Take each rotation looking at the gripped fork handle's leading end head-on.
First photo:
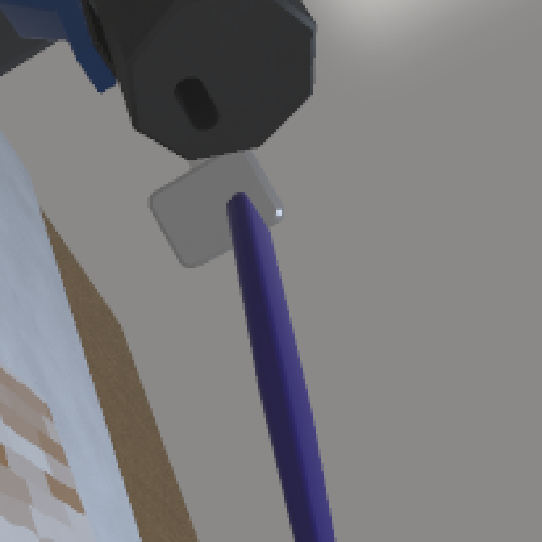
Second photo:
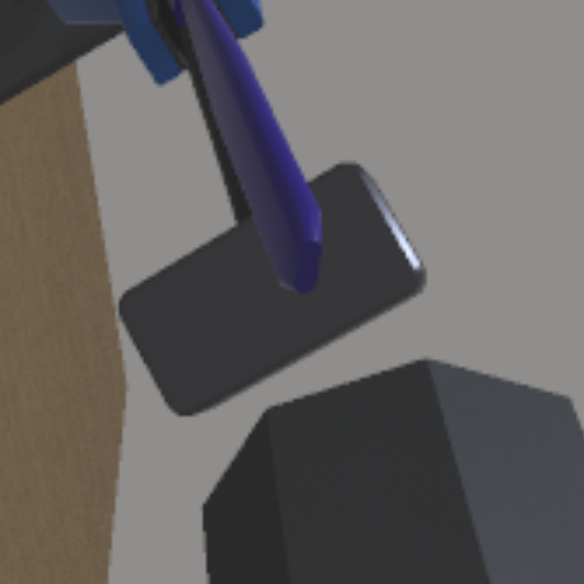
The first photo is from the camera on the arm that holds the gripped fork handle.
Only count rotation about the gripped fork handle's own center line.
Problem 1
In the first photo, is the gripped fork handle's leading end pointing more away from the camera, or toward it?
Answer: away
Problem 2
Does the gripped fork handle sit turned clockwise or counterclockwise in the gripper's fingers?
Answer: clockwise
